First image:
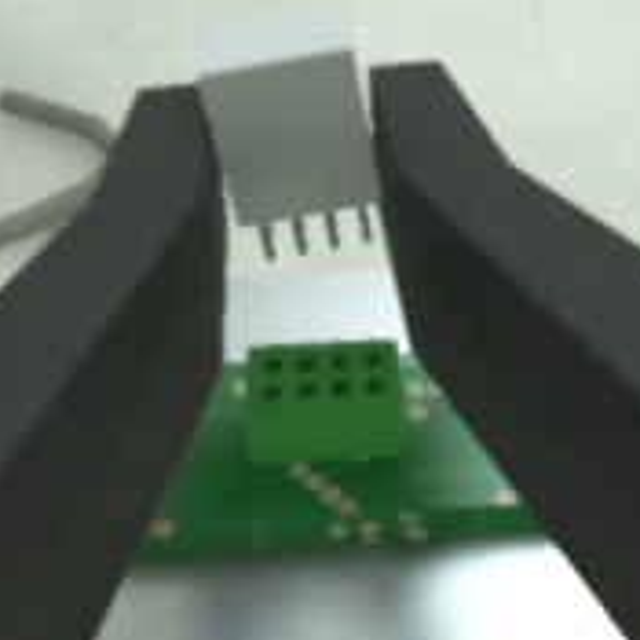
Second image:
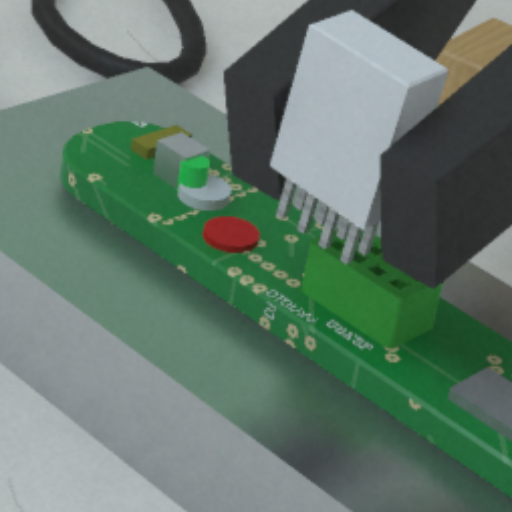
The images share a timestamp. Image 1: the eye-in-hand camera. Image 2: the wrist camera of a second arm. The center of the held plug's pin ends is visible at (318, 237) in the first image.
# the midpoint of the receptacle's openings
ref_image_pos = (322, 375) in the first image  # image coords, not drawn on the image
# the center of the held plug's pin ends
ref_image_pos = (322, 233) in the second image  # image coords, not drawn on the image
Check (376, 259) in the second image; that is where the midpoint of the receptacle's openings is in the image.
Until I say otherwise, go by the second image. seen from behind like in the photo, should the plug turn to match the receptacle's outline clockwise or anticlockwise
clockwise

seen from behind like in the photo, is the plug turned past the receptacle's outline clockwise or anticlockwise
anticlockwise

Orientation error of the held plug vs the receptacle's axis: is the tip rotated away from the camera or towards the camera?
Away

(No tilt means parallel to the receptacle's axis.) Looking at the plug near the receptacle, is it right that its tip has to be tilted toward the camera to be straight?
Yes

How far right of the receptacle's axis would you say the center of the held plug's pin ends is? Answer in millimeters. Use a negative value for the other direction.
-7.3

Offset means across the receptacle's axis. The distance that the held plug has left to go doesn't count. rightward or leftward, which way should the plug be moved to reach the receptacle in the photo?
rightward
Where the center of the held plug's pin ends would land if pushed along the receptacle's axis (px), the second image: (312, 287)
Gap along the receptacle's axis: 7.8 mm
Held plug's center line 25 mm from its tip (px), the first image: (276, 52)
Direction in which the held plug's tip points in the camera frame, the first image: [0.16, 0.83, 0.54]
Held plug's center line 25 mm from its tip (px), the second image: (375, 59)

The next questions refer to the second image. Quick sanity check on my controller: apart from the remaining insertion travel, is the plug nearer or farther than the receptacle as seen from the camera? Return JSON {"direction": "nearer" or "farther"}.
{"direction": "nearer"}

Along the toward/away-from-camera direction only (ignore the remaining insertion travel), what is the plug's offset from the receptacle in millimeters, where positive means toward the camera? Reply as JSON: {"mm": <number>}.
{"mm": 9.7}
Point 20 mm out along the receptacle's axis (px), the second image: (405, 122)
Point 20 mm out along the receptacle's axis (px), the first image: (309, 231)

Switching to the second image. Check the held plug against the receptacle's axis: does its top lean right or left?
Right
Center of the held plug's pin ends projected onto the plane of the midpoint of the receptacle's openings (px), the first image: (322, 288)

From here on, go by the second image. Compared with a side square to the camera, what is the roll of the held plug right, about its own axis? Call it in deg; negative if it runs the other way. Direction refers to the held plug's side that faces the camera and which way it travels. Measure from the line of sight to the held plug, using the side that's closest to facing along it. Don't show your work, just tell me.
-30

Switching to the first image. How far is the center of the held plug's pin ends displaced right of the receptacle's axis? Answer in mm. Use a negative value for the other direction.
0.8

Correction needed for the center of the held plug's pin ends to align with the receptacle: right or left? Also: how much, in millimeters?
Left, 0.8 mm
